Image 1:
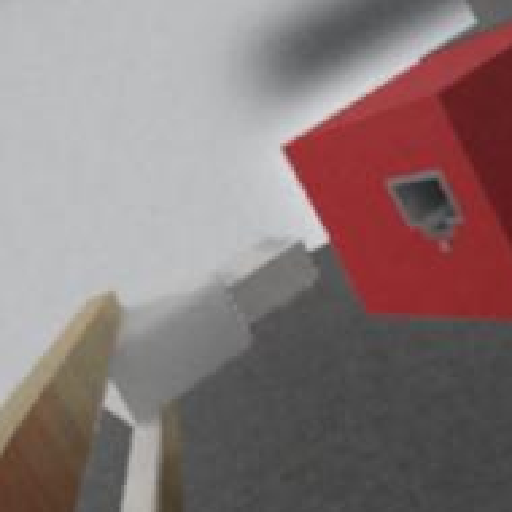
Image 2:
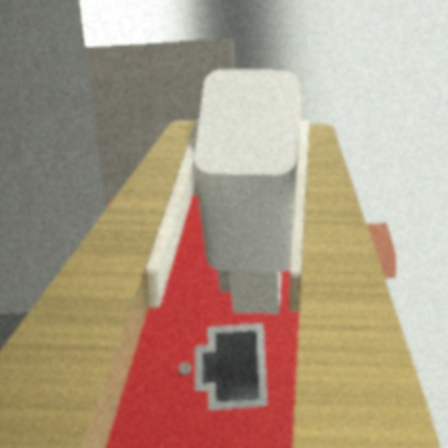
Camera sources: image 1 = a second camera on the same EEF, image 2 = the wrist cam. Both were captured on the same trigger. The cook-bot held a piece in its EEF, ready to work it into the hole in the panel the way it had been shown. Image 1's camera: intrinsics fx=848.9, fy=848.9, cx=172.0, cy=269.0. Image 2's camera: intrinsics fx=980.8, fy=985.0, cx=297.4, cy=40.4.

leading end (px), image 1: [291, 255]
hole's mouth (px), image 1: [423, 200]
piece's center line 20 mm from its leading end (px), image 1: [189, 323]
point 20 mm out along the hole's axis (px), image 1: [334, 261]
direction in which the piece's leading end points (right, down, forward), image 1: [0.80, -0.51, 0.30]
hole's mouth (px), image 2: [236, 365]
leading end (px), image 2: [258, 278]
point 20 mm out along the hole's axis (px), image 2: [230, 304]
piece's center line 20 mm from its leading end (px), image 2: [253, 197]
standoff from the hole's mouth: 0.0255 m
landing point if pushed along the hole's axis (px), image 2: [264, 358]
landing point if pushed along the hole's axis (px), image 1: [408, 176]
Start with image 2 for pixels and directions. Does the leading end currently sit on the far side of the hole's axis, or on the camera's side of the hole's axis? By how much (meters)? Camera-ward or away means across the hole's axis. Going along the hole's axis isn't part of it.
0.0006 m to the far side
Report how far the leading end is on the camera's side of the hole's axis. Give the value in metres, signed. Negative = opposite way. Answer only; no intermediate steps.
-0.0006
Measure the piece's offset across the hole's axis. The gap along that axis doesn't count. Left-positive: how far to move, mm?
4.6 mm
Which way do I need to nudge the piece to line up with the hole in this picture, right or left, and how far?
Left, 4.6 mm
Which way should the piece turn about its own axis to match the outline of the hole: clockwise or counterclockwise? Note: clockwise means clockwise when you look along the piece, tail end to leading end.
counterclockwise
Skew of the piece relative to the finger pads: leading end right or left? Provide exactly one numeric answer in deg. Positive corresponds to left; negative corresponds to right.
0
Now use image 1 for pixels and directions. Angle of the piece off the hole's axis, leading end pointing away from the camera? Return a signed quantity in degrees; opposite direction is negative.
-1
